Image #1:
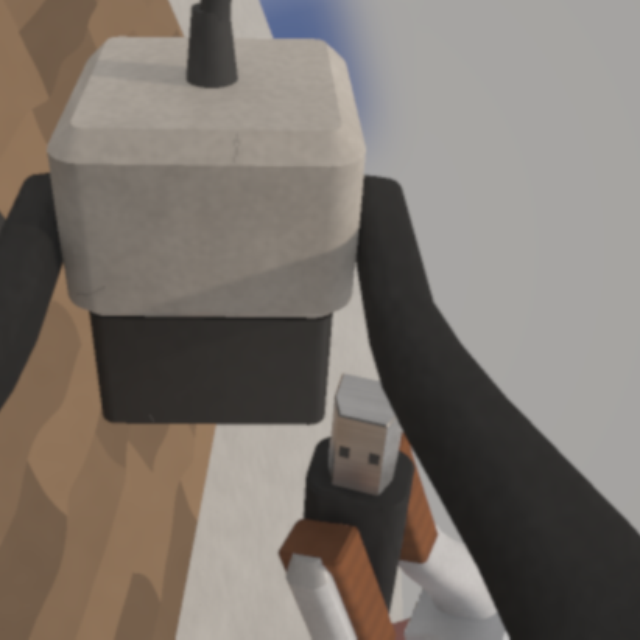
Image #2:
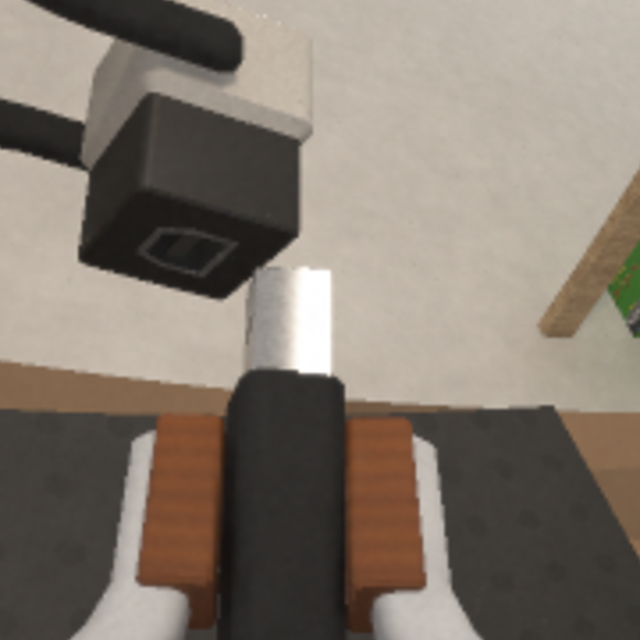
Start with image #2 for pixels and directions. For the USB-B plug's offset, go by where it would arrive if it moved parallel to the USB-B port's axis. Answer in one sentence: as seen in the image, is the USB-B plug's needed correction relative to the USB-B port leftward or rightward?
Its needed correction is leftward.
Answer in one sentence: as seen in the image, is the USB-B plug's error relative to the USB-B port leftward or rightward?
Its error is rightward.
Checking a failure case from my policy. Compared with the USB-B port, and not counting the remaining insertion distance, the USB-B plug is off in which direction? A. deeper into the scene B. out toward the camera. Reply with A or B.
B
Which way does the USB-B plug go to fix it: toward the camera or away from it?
Away from the camera, 13.8 mm.
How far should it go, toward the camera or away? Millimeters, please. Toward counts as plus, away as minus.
-13.8 mm
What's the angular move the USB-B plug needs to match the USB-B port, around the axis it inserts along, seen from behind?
17 degrees clockwise
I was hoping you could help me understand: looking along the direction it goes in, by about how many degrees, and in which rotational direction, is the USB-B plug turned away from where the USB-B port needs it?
17° counterclockwise
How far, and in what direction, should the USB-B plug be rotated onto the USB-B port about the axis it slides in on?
17 degrees clockwise
